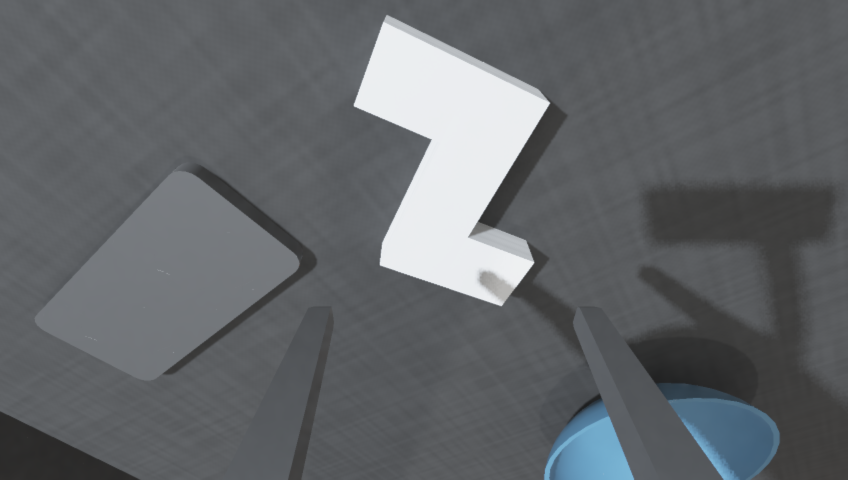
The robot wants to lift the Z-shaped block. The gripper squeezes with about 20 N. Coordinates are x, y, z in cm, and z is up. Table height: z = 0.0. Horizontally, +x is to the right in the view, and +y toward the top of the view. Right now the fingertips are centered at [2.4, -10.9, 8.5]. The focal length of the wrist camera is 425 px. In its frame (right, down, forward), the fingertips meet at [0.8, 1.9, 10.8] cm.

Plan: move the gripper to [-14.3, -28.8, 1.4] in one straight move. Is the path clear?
Yes.

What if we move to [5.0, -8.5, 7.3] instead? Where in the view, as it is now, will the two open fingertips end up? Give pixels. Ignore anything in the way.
[435, 209] and [685, 210]

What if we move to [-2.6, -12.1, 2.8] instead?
[230, 231] and [394, 232]
